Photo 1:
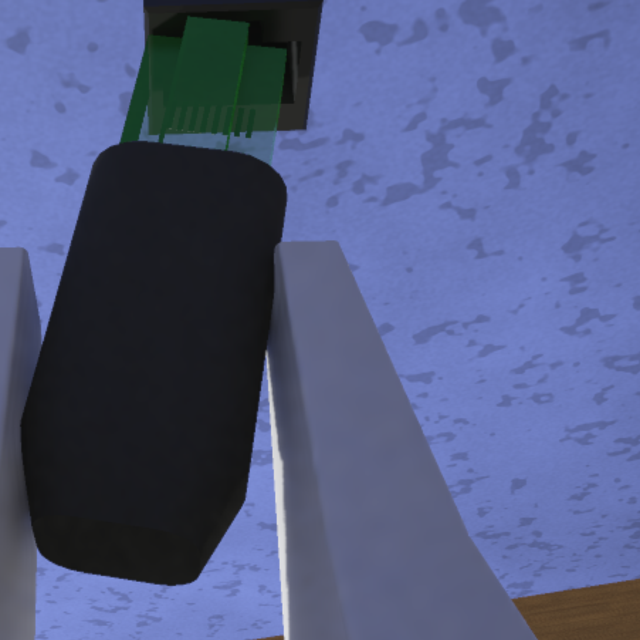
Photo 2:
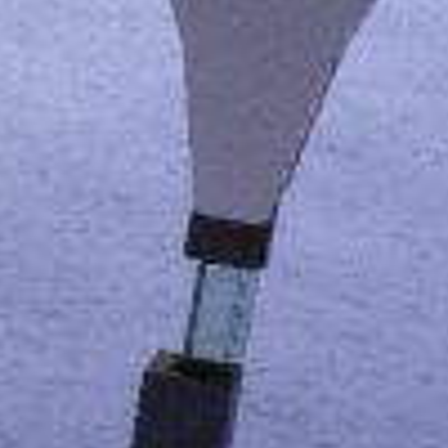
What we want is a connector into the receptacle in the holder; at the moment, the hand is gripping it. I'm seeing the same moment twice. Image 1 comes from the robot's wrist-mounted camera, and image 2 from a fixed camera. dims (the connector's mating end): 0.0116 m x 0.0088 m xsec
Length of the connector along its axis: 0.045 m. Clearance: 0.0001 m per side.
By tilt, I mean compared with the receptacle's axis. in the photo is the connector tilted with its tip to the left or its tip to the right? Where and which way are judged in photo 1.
right

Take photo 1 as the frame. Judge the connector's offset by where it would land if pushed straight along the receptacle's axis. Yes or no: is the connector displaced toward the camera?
Yes

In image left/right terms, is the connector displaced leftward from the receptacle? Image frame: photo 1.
Yes

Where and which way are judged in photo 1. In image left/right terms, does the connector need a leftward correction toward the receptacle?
No
